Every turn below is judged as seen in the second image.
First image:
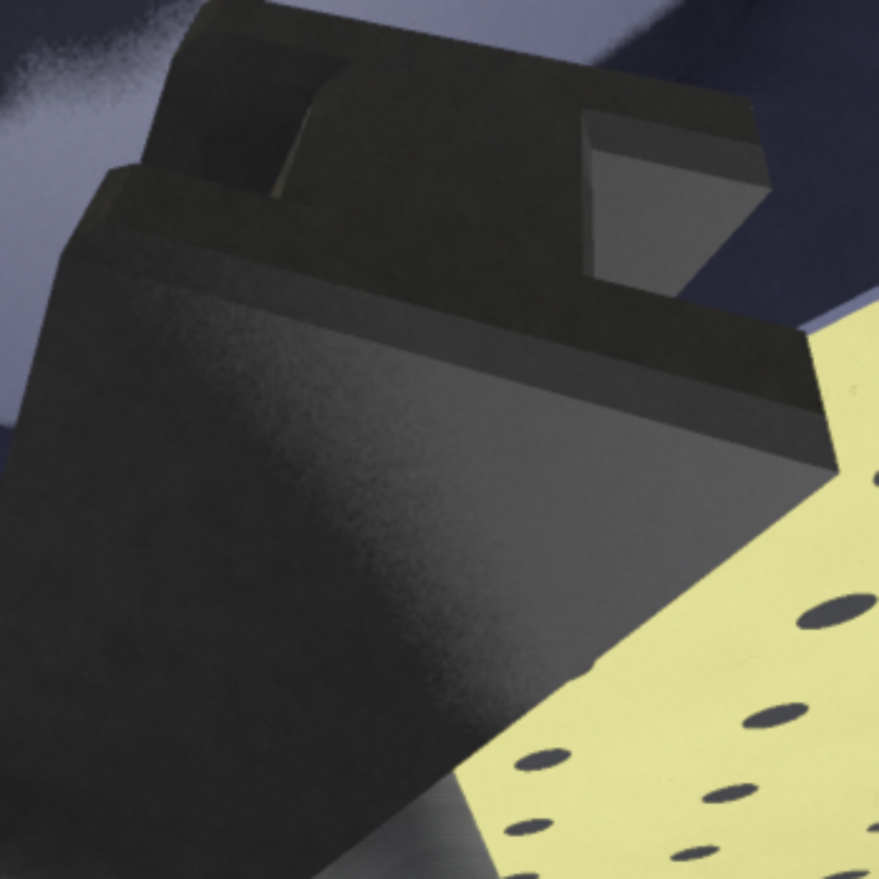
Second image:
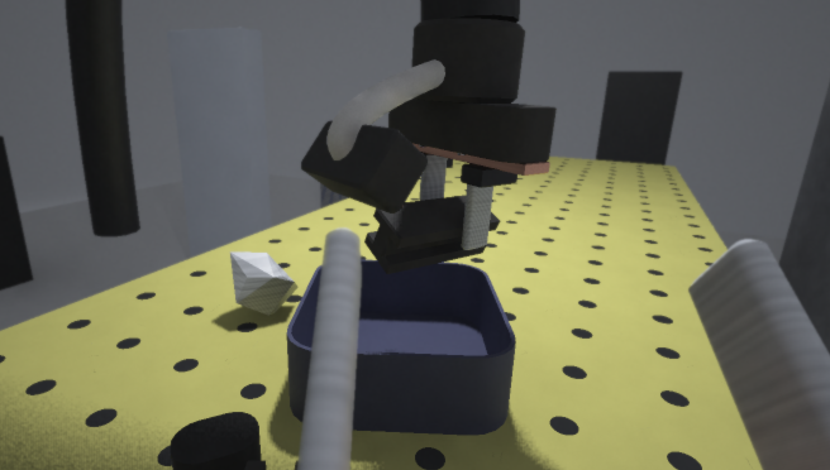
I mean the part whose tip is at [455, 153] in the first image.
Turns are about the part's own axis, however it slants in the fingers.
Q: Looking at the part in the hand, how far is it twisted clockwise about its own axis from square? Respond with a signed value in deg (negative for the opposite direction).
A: 25
